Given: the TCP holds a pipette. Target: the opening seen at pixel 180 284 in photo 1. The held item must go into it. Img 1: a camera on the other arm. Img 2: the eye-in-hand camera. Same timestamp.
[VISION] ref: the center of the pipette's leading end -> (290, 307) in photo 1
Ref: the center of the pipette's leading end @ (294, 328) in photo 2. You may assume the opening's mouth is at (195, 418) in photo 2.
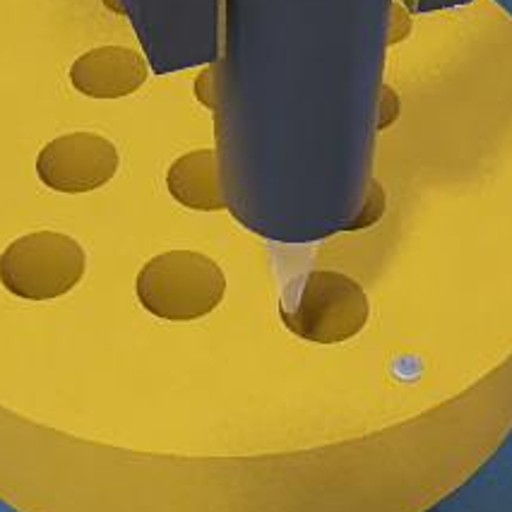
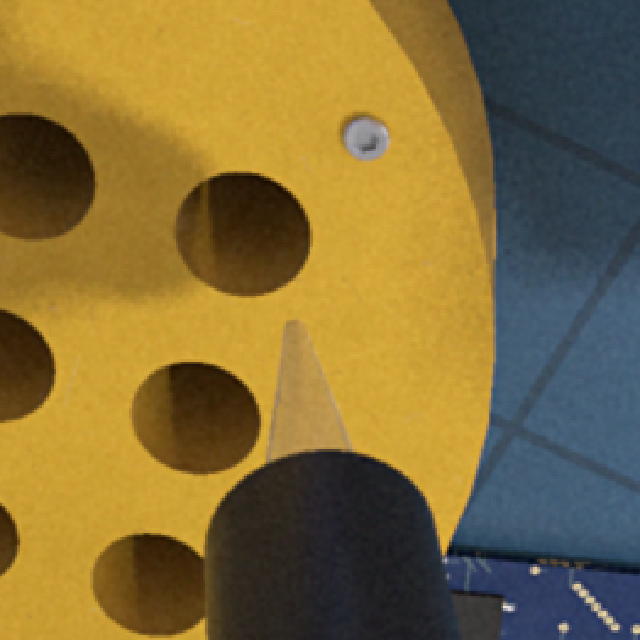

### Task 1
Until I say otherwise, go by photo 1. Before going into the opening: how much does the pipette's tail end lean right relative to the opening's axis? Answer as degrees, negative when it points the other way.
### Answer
-1
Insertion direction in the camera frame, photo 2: [0.06, -0.40, 0.91]
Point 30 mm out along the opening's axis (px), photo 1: (173, 157)
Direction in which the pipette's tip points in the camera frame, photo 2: [-0.10, -0.43, 0.90]
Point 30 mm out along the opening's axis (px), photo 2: (145, 581)
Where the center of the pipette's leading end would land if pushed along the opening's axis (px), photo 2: (303, 290)
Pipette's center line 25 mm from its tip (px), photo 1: (292, 223)
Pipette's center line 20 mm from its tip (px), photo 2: (307, 436)
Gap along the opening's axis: 9 mm

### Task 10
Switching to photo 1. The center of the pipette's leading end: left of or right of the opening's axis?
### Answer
Right
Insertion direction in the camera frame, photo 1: [0.04, 0.51, 0.86]

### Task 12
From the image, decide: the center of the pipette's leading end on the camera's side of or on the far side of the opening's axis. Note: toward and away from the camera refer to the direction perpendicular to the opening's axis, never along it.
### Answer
Camera's side

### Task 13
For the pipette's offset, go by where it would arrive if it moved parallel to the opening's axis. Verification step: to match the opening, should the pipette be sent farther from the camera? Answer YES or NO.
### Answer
YES
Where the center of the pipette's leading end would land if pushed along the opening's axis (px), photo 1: (288, 340)

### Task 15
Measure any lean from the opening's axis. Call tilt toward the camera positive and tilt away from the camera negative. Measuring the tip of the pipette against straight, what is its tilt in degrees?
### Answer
-10°

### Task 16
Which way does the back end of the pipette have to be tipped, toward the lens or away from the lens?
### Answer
Away from the lens
